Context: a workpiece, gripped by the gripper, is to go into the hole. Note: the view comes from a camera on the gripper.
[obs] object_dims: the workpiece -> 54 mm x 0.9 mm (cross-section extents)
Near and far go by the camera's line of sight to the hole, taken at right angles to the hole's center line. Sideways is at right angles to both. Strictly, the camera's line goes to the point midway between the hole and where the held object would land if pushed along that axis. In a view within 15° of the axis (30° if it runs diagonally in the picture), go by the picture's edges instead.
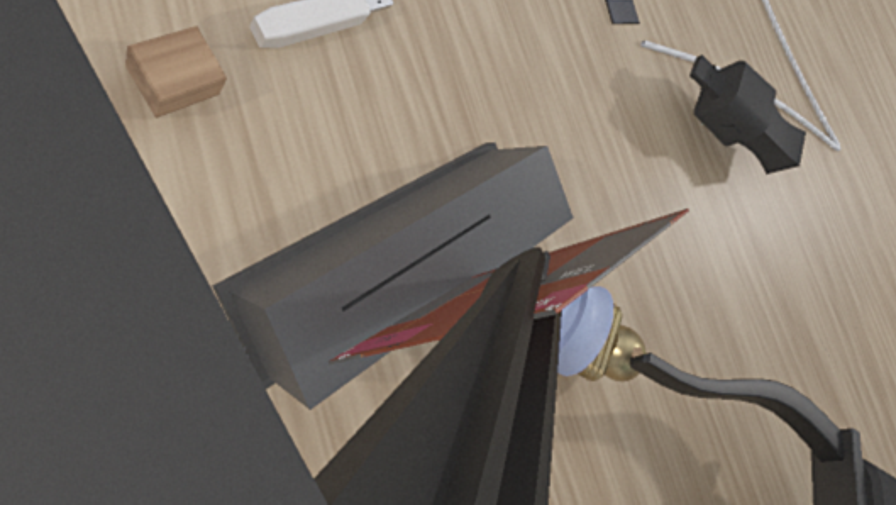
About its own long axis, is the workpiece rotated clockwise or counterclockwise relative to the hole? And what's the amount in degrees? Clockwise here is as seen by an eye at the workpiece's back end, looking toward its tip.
8° clockwise

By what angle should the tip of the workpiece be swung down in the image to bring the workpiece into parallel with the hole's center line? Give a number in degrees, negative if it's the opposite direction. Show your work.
Tip at [411, 314]
50 mm back along its center line: [522, 283]
If it were straight, that would be at [512, 347]
The difference has a component of 65.1 px up in the image
At about 4.49 px/mm, that's 65.1 / 4.49 = 14.5 mm
Its back end leans asin(14.5 / 50) = 17° that way, so its tip points down in the image
=> -17

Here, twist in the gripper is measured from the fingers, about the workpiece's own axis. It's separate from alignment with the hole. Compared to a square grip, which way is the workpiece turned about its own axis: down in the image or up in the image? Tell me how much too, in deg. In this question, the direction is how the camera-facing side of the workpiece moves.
8° up

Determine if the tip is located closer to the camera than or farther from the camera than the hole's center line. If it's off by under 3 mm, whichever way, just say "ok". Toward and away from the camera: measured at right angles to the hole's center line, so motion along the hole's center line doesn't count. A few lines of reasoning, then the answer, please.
Tip at [411, 314], hole at [423, 258]
Gap along the axis ≈ 4.8 mm
Pushed straight in, it lands at [404, 311]
Its miss has a component of 1.9 px closer to the camera
Scale that way ≈ 2.9 px/mm
Offset = 1.9 / 2.9 = 0.7 mm
=> ok

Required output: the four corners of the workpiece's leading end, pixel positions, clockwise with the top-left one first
[332, 358], [473, 276], [474, 279], [333, 362]

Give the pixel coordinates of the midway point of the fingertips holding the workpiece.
[529, 274]

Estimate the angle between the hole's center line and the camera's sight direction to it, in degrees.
29

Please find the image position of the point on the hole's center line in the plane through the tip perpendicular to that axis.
[431, 259]
